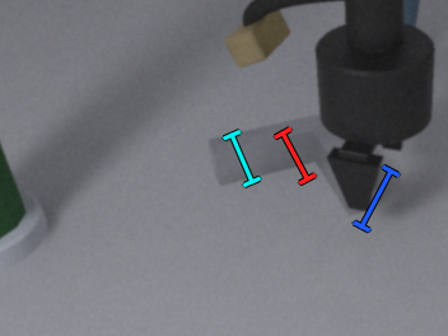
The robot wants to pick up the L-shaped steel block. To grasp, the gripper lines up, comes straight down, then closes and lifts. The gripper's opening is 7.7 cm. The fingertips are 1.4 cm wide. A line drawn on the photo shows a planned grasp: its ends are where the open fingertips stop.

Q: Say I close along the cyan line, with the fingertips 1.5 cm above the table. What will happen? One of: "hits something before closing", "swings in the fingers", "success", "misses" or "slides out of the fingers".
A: swings in the fingers
